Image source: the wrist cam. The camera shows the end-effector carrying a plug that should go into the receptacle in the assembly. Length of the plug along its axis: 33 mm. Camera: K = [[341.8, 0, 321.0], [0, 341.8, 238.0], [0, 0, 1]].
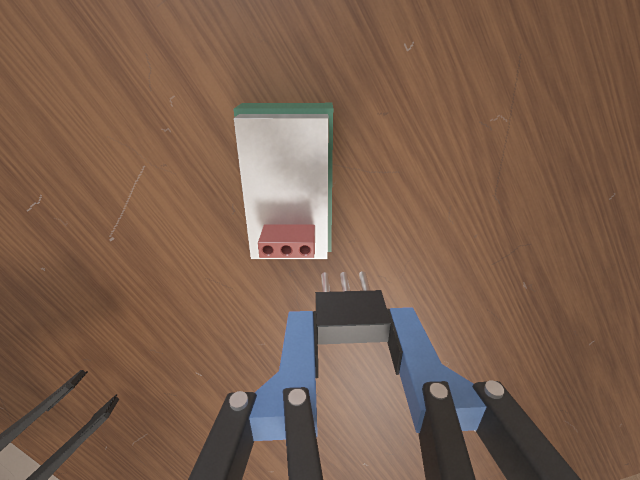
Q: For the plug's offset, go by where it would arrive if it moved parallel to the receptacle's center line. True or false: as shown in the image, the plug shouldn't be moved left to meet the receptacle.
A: False
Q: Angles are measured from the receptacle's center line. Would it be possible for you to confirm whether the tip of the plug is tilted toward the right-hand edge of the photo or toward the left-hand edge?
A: It is tilted toward the left-hand edge.
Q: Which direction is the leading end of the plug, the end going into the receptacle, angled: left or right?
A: left
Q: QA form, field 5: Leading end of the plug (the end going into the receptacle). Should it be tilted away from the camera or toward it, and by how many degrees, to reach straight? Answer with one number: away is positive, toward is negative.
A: 2°
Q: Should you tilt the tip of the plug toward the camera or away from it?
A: away
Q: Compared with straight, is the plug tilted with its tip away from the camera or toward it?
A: It's tilted with its tip toward the camera.
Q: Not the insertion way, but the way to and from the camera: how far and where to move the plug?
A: 6.7 mm closer to the camera
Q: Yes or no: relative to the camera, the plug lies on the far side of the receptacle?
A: Yes
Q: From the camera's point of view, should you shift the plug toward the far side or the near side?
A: The near side
